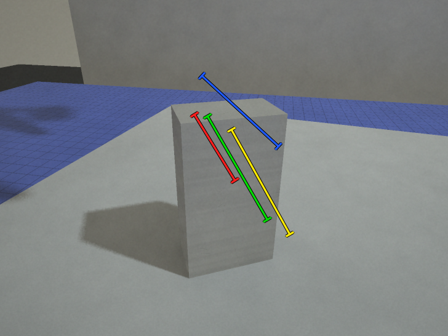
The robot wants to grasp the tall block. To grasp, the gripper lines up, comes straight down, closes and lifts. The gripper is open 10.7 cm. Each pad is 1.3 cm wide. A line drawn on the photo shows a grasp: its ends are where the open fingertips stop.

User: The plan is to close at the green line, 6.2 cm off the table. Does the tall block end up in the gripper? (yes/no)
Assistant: yes
